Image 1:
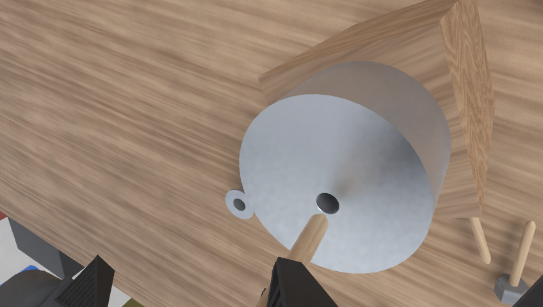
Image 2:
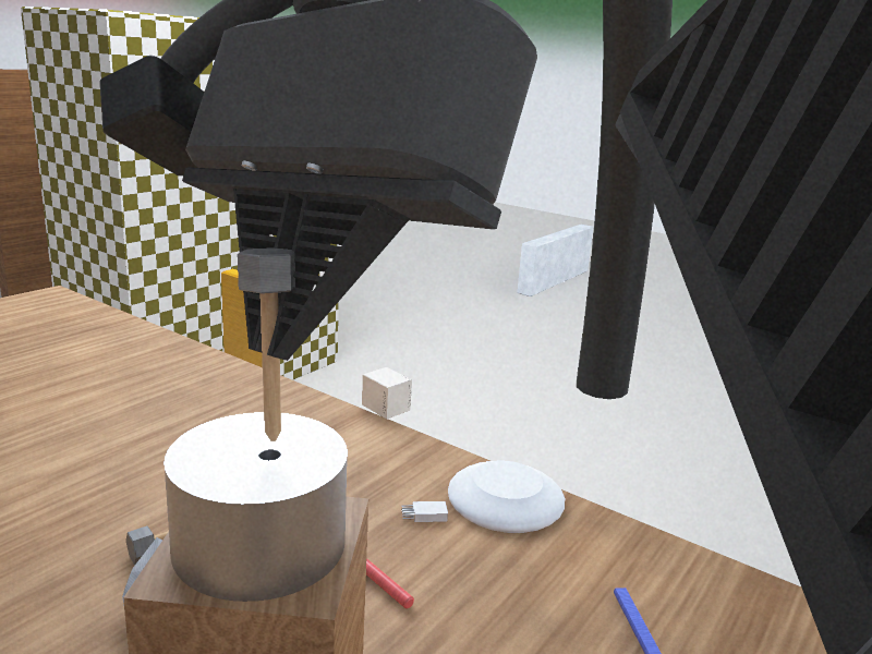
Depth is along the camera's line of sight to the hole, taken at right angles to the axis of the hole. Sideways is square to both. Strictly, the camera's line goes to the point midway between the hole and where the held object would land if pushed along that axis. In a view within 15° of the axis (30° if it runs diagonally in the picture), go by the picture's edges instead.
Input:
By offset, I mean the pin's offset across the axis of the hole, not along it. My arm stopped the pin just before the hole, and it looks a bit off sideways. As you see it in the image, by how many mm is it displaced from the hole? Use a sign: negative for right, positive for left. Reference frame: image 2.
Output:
-1.2 mm

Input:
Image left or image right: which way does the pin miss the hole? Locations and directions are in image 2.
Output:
Image right

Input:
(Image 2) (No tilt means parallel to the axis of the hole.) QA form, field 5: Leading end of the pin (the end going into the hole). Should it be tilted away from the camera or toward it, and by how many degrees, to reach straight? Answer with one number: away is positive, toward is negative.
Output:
8°
